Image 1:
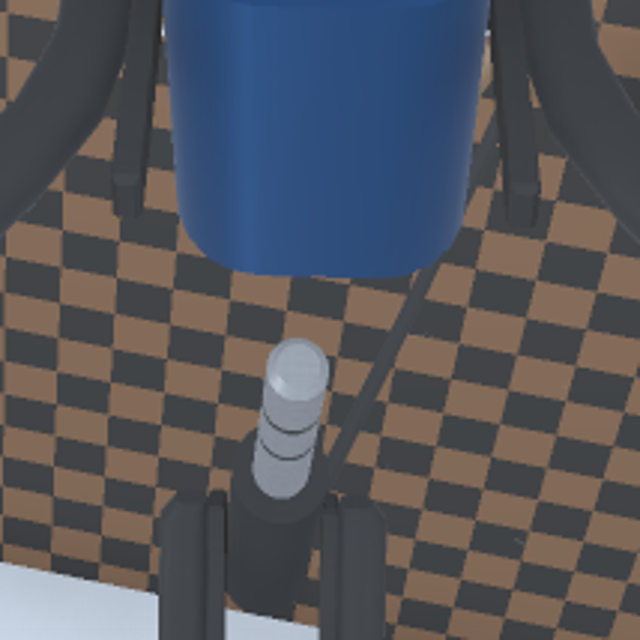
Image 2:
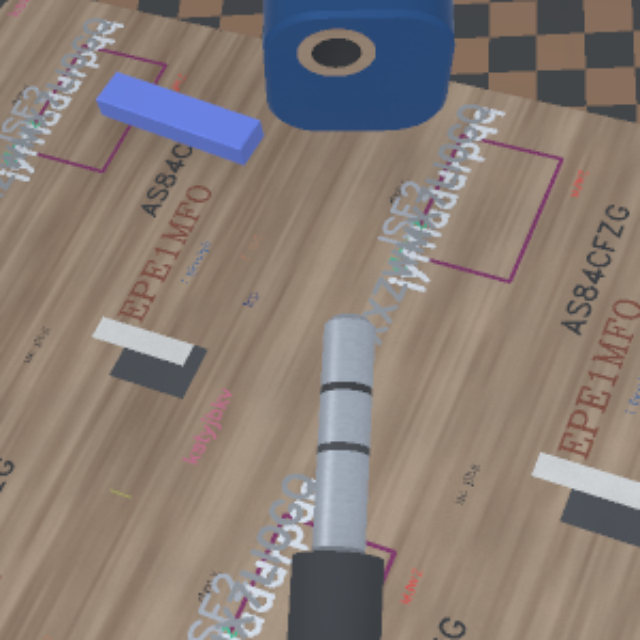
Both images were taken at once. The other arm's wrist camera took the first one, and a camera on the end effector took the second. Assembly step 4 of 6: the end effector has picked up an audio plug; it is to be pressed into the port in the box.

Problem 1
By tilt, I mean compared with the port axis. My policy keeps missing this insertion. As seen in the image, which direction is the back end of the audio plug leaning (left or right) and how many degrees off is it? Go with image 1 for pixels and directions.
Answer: Left, 4 degrees

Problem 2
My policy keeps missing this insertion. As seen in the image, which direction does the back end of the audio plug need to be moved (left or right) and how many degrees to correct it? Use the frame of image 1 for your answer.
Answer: Right, 4 degrees

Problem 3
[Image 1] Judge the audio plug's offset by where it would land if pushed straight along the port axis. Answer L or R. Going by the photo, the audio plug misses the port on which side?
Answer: R

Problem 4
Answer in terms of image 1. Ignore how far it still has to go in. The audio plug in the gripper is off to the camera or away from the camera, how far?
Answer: Away from the camera, 2.5 mm.

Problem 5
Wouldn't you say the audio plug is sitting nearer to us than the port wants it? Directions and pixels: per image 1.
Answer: No

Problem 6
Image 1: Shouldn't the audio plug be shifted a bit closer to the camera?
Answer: Yes

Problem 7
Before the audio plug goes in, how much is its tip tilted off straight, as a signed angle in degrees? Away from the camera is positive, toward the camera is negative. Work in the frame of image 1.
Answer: -4°

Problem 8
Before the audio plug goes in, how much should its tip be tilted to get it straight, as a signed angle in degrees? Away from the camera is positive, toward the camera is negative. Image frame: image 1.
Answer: +4°
